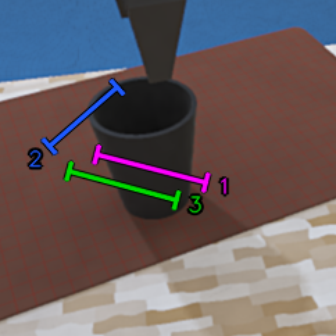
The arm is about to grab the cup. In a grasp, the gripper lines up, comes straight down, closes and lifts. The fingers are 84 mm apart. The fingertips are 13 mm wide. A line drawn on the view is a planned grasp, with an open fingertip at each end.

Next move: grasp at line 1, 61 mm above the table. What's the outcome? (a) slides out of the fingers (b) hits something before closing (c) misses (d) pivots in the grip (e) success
b
